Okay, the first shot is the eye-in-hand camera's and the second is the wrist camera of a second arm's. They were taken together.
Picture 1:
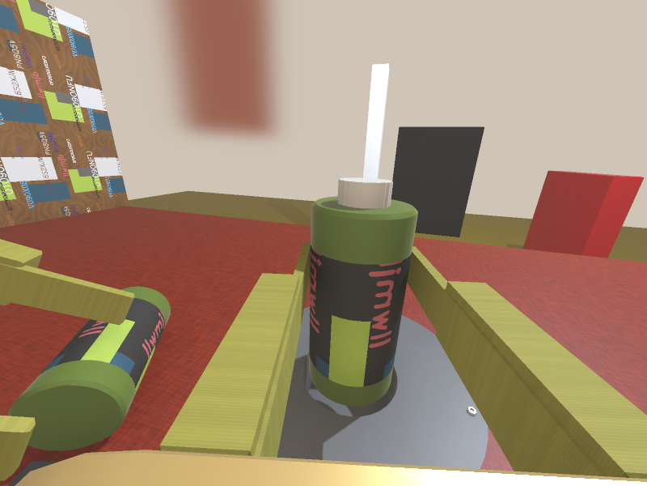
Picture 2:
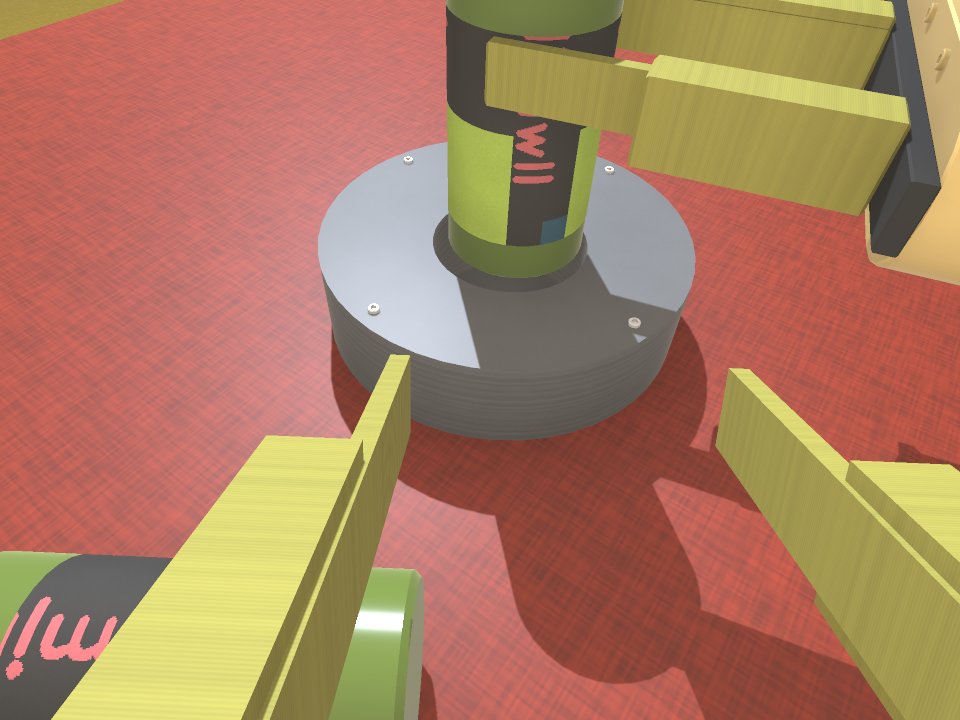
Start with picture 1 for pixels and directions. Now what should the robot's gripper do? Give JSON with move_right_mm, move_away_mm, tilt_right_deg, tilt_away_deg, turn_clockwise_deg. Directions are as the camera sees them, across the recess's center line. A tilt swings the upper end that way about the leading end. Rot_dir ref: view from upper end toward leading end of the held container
{"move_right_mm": -0.2, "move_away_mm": 1.8, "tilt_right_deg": 0, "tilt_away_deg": 0, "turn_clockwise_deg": 0}
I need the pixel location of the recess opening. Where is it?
(349, 369)
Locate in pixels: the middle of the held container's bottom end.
(349, 369)
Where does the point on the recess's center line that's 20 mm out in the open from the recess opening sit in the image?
(351, 346)
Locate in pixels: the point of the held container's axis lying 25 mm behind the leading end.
(351, 339)
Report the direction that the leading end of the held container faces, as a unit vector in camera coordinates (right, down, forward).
[-0.03, 0.94, 0.33]
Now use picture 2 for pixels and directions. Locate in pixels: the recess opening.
(510, 240)
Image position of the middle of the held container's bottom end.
(514, 238)
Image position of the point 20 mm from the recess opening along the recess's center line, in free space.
(513, 199)
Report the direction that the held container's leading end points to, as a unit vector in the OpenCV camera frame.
[-0.02, 0.68, 0.74]
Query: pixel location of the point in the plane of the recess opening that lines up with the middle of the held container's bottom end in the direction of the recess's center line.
(514, 241)
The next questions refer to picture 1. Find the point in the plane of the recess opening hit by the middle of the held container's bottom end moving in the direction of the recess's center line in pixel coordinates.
(349, 371)
